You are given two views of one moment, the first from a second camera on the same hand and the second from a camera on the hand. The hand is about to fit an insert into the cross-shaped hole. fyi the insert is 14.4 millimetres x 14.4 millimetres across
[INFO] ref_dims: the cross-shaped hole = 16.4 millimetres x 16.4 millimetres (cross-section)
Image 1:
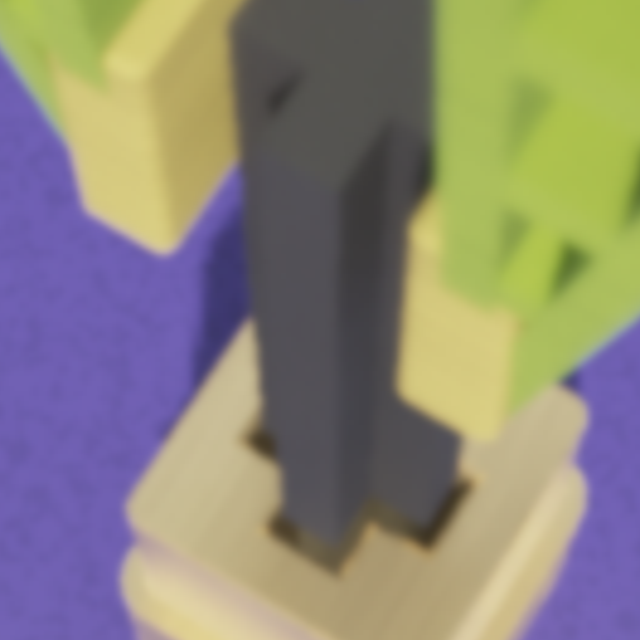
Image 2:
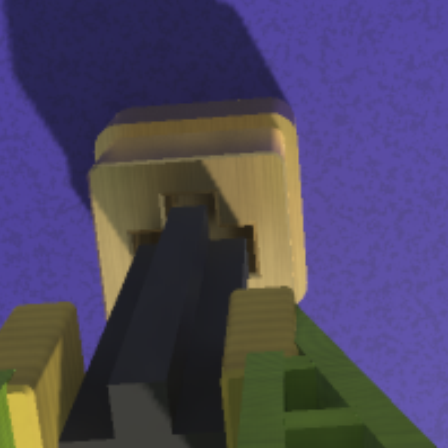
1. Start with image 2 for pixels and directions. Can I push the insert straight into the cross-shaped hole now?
Yes. It's lined up and straight, so guide it straight in.
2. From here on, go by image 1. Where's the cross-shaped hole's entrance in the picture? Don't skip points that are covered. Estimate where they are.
[358, 457]
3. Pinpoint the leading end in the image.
[359, 451]
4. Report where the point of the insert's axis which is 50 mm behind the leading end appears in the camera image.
[369, 175]
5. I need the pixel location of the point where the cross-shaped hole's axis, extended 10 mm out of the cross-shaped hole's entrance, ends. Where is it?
[360, 415]
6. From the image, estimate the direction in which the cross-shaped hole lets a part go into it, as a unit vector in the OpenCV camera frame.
[0.01, 0.39, 0.92]
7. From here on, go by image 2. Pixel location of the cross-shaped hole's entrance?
[194, 254]
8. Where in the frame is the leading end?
[194, 258]
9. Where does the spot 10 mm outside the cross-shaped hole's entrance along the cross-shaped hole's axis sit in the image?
[189, 274]
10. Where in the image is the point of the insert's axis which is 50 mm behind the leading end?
[161, 397]
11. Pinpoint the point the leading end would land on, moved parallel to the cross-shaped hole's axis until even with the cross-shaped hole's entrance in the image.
[194, 255]
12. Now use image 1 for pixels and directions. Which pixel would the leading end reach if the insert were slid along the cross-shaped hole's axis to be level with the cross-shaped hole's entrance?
[359, 458]
